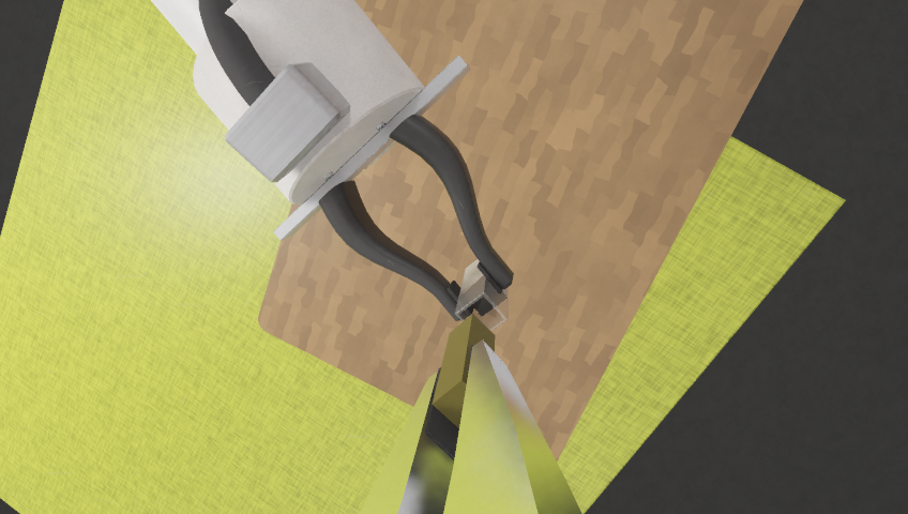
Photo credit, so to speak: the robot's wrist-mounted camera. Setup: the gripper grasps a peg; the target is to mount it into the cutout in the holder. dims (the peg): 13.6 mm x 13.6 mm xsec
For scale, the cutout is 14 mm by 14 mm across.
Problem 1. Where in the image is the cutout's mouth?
(481, 316)
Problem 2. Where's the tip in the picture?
(472, 334)
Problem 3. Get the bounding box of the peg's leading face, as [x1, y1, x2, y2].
[449, 313, 495, 354]
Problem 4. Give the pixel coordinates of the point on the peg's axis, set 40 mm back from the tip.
(463, 391)
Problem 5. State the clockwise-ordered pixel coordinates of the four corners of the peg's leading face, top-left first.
(449, 333), (472, 313), (495, 335), (471, 354)
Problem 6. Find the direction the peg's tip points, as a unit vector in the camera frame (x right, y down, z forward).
[0.10, -0.30, 0.95]
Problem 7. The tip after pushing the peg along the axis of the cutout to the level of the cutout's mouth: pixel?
(473, 324)
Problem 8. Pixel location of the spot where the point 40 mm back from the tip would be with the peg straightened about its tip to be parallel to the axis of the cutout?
(464, 391)
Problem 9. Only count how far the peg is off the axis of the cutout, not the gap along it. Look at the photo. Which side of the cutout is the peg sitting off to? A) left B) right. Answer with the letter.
A
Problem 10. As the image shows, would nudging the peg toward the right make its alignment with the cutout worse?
No
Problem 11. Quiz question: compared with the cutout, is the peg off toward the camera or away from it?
Away from it
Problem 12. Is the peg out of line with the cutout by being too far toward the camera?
No
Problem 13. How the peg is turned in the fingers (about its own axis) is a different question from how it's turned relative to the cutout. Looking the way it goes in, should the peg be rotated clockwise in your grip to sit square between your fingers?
Yes
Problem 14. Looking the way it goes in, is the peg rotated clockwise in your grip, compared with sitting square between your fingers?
No
